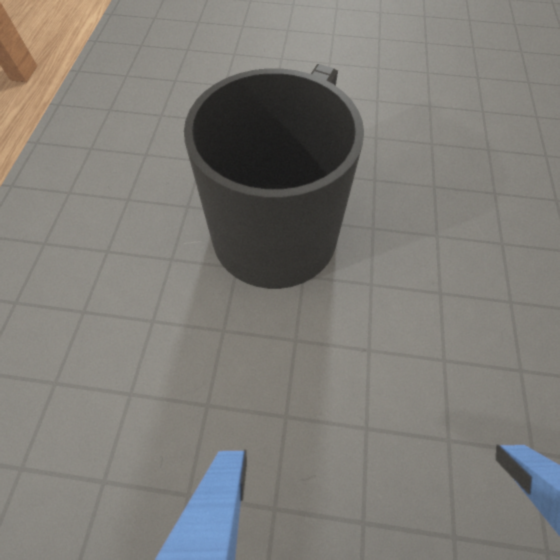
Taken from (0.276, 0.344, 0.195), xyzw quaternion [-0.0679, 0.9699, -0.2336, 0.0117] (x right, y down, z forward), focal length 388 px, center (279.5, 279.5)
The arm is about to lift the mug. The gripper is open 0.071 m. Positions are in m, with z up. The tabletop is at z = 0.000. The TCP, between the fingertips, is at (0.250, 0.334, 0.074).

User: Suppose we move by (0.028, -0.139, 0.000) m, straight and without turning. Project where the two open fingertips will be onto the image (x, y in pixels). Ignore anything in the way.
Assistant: (239, 110) and (396, 109)

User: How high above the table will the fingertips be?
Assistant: 0.074 m

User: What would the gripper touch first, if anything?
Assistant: The mug

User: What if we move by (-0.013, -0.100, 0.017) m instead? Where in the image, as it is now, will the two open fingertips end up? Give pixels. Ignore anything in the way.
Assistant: (327, 157) and (523, 156)

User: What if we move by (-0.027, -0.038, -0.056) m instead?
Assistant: (328, 380) and (484, 377)

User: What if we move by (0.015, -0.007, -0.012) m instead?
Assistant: (205, 426) and (426, 422)

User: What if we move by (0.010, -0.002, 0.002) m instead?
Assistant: (211, 444) and (460, 439)

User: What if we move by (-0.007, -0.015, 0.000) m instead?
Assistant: (277, 406) and (512, 402)

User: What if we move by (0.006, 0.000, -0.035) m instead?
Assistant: (236, 459) and (430, 455)
